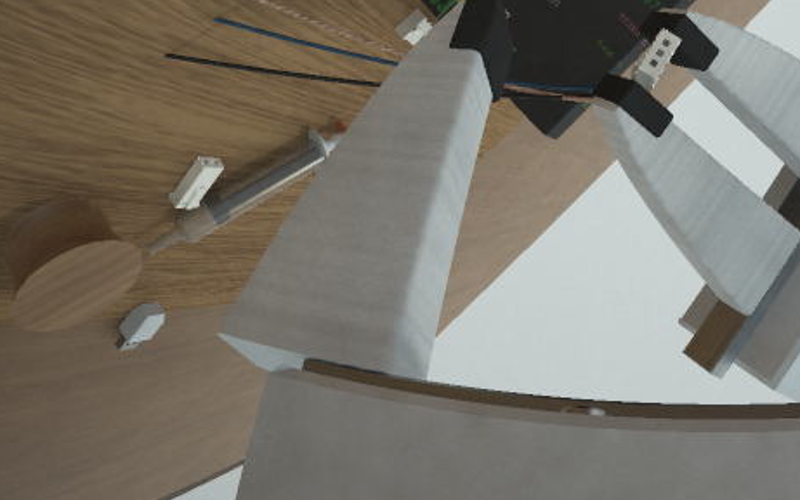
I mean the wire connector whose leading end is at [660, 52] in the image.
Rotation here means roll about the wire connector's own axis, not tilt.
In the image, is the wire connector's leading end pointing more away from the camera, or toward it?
toward
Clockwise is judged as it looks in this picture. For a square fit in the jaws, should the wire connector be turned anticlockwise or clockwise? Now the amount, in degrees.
5° clockwise
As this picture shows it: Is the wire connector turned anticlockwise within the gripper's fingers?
yes
